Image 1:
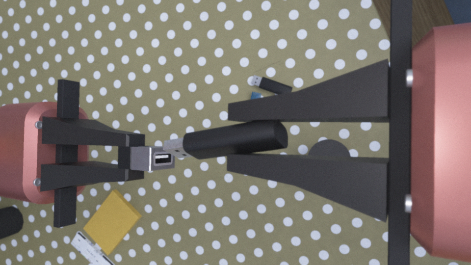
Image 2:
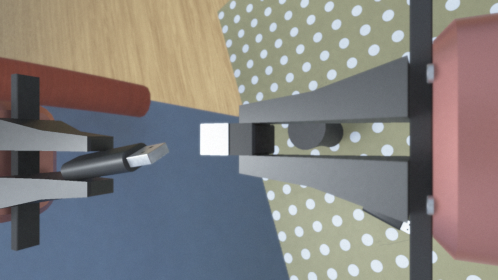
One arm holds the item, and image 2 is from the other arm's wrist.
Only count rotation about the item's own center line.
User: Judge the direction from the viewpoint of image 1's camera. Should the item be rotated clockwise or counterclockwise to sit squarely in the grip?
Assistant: Counterclockwise

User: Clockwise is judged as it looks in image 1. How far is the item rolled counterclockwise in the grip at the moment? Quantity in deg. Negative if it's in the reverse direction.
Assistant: -22

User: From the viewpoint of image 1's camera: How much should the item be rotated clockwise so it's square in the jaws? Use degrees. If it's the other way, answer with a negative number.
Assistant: -22

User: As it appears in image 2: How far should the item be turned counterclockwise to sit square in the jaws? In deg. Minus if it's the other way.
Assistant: -22

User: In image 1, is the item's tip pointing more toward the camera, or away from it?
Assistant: Away

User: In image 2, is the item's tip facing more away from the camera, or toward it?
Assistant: Toward
